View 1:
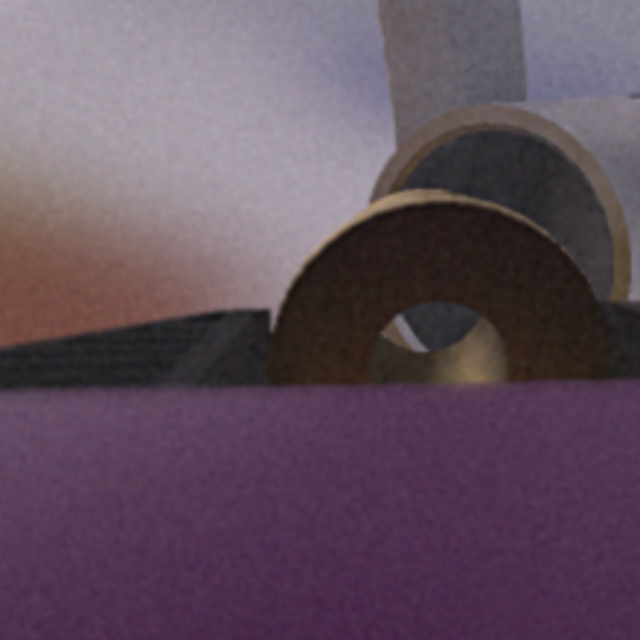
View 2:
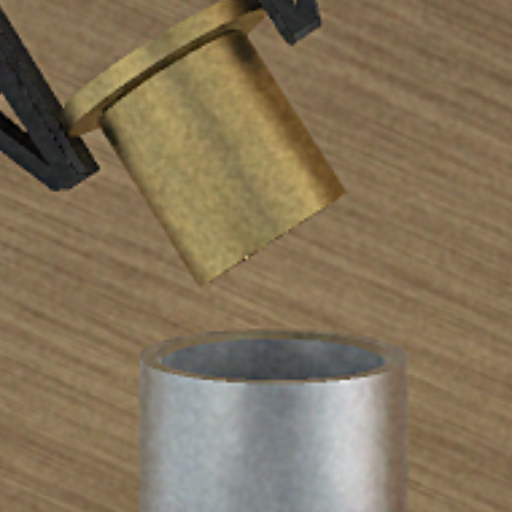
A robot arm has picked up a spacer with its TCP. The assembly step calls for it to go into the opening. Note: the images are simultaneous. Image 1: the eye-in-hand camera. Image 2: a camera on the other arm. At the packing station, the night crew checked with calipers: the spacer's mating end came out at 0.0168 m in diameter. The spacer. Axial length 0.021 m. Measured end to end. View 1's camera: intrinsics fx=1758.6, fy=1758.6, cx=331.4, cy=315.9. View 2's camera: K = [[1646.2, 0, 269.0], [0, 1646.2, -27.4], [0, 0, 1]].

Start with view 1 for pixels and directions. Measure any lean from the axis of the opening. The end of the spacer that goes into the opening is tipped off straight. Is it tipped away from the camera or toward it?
away
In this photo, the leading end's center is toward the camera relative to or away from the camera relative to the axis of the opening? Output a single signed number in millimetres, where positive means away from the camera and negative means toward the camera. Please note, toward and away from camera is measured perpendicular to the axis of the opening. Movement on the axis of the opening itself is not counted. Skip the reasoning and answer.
0.3
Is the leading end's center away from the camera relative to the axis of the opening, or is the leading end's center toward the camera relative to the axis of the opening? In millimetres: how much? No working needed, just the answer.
away, 0.3 mm
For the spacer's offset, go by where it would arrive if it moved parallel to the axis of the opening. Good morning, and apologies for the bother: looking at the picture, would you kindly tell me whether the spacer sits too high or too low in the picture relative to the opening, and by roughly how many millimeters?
Too low, by 1.8 mm
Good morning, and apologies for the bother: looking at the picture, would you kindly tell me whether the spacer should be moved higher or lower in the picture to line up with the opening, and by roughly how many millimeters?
Higher, by 1.8 mm
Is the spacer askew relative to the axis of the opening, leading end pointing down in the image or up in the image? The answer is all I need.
up
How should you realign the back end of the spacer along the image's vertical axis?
Tilt it up
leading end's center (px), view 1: (426, 295)
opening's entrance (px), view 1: (490, 258)
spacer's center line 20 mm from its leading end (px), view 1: (438, 365)
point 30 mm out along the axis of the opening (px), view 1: (278, 303)
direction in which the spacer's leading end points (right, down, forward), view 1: [0.01, -0.24, 0.97]
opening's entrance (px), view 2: (273, 354)
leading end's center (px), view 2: (273, 240)
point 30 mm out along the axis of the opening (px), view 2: (274, 35)
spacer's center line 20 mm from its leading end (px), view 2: (163, 64)
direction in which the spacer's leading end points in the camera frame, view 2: [0.54, 0.83, -0.15]
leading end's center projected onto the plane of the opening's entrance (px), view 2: (273, 350)
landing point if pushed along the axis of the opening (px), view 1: (491, 280)
